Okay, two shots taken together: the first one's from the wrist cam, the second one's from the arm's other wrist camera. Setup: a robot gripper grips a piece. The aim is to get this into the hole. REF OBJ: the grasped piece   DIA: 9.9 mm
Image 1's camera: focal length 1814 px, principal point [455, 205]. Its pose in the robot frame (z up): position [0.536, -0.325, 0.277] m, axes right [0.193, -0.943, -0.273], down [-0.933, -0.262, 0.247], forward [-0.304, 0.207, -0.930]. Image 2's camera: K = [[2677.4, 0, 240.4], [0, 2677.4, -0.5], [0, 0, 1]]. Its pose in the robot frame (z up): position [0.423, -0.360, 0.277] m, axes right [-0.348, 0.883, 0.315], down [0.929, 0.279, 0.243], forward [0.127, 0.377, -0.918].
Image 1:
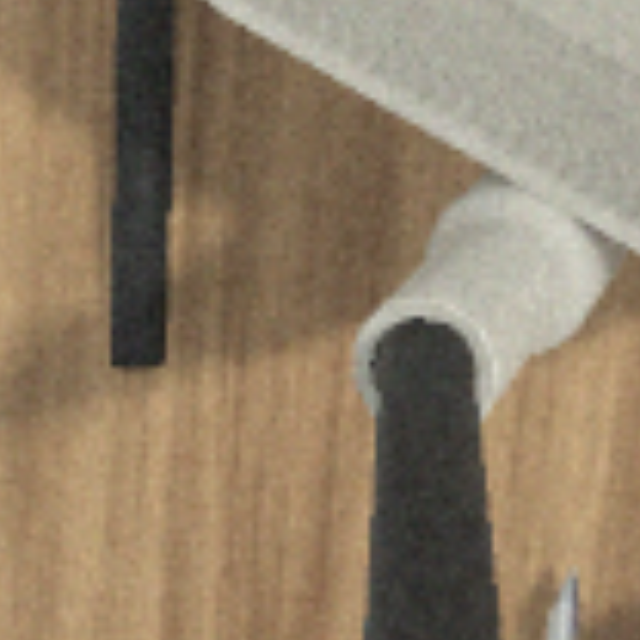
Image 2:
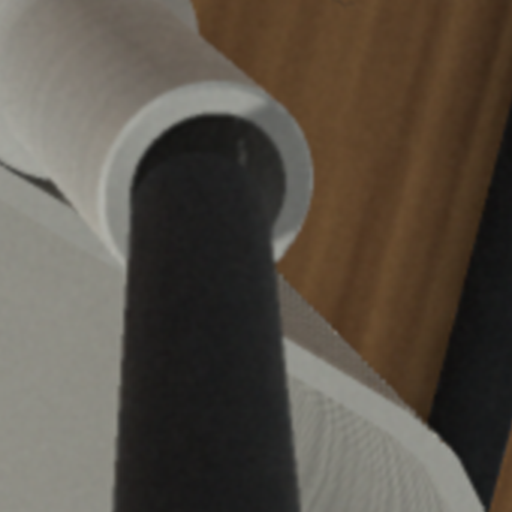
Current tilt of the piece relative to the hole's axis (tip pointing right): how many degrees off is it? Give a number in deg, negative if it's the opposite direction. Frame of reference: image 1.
-17

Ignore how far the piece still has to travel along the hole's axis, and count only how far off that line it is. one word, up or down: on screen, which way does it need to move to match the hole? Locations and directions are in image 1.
down
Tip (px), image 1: [427, 365]
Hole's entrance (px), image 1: [423, 371]
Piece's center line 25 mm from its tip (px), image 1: [428, 453]
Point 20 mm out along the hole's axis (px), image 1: [362, 441]
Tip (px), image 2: [199, 219]
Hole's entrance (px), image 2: [208, 191]
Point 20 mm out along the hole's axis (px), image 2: [303, 287]
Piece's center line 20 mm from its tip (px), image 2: [202, 318]
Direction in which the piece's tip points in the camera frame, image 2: [-0.02, -0.23, 0.97]
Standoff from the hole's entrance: 2.0 mm
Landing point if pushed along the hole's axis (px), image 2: [191, 210]
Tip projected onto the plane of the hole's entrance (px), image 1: [432, 359]

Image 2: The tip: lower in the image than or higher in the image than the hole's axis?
Lower

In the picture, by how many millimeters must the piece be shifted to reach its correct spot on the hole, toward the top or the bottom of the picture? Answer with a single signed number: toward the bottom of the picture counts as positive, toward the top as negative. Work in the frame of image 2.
-1.3 mm

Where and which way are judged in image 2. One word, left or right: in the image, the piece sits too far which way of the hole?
left

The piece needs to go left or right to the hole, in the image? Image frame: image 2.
Right
